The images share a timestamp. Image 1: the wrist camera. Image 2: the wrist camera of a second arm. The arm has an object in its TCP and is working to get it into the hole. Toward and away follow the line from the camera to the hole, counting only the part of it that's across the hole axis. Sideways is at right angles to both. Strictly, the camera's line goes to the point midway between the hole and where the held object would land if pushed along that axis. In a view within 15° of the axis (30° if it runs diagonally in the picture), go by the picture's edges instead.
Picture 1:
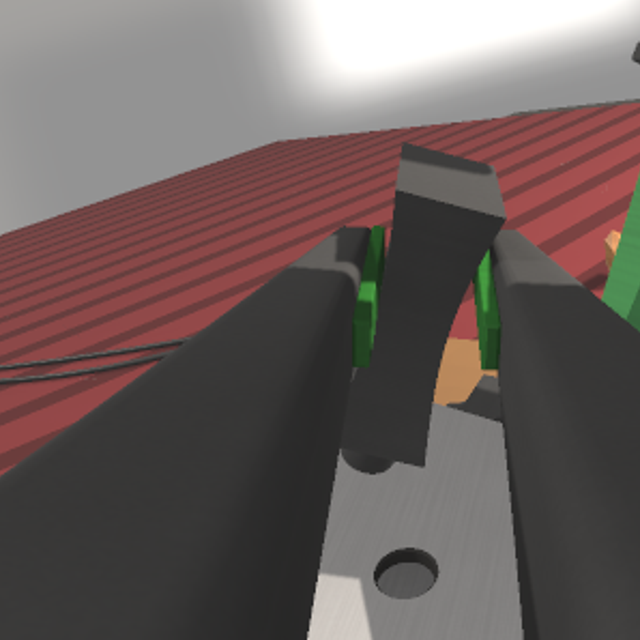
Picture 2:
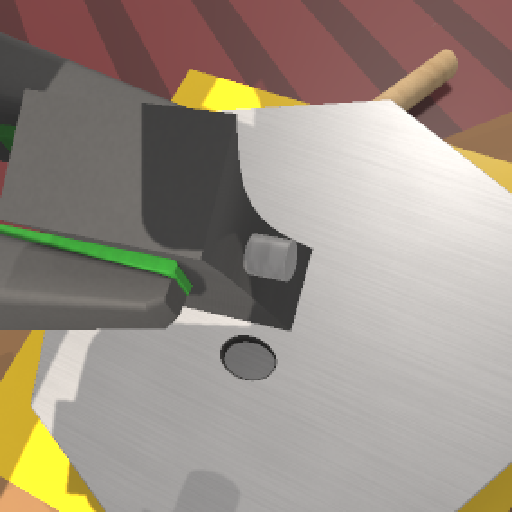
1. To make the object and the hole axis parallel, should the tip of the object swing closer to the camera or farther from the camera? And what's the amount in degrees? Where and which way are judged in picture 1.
Closer, 3°
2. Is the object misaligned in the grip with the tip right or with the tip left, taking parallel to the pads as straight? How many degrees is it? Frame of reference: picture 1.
Left, 14°
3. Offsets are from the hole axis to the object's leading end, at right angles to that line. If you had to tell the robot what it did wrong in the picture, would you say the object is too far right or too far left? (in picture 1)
I'd say it's too far left.
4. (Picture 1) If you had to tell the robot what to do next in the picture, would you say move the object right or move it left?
I'd say move it right.
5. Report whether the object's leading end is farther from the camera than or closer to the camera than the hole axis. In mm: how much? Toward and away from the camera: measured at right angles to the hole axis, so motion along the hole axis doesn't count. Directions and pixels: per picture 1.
Farther, 3.3 mm
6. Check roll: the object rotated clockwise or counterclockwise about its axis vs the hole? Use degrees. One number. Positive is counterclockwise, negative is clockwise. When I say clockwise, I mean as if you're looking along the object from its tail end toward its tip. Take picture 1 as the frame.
9
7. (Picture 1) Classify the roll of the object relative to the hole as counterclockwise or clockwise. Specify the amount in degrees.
Counterclockwise, 9°
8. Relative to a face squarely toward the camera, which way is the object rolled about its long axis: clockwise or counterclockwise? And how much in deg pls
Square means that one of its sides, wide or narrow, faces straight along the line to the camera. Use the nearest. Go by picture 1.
Counterclockwise, 5°
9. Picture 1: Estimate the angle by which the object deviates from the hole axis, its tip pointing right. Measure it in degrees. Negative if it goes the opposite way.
-14
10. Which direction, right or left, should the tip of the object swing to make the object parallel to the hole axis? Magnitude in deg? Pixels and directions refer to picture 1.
Right, 14°
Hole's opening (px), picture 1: (406, 572)
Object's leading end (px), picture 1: (367, 451)
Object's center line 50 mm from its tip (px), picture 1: (445, 191)
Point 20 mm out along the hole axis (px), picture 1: (409, 486)
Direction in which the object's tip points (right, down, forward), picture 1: [-0.25, 0.95, 0.20]
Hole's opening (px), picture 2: (247, 357)
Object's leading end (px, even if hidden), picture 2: (247, 287)
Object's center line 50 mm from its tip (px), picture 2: (120, 180)
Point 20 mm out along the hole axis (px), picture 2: (229, 326)
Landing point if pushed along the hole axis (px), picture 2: (267, 334)
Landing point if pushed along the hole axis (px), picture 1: (366, 561)
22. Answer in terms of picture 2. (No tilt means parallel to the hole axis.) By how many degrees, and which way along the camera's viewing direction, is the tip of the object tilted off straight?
9° away from the camera
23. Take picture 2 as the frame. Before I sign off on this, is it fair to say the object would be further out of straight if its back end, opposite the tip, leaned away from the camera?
No
